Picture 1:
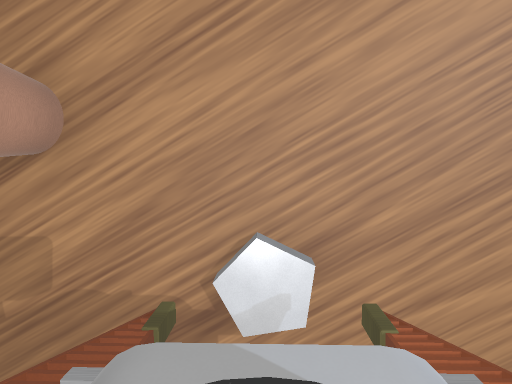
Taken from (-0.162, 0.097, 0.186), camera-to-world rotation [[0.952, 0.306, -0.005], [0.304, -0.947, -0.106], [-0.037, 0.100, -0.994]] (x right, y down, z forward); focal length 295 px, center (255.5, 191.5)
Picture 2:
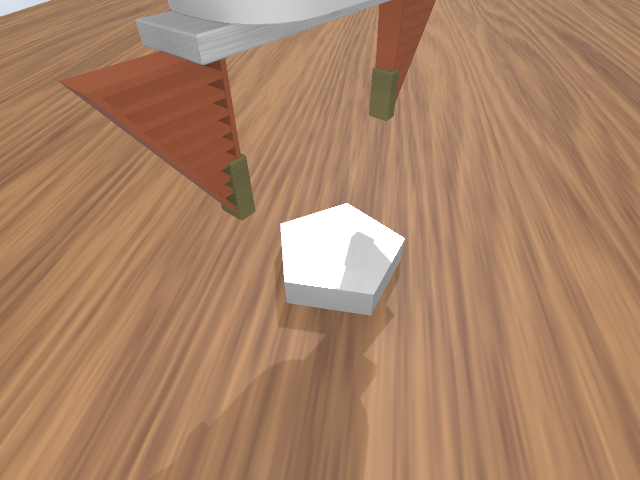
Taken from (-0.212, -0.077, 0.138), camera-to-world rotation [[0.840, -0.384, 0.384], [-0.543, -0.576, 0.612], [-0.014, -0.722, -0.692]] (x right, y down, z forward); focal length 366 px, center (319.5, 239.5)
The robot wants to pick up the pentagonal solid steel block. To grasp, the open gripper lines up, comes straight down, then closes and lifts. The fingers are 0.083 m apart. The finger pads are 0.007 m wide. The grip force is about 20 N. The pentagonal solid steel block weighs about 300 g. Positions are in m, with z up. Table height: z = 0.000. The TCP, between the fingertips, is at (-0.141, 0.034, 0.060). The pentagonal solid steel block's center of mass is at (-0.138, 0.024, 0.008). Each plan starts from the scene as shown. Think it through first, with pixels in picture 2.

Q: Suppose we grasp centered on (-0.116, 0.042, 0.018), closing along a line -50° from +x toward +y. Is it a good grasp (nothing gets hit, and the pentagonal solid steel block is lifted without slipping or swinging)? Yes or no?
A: Open fingertips: (279, 190) and (433, 218)
Their height above the table: 0.018 m
Way in: clear.
Between the pads: nothing. They close 0.003 m short of it.
Answer: No

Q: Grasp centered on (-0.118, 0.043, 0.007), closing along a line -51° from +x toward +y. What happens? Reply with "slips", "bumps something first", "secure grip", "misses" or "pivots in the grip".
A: Open fingertips: (278, 206) and (425, 236)
Their height above the table: 0.007 m
Way in: clear.
The fingers overlap it by 0.008 m from their tips.
They meet a corner or a slope.
That's too steep for friction to hold.
Answer: slips
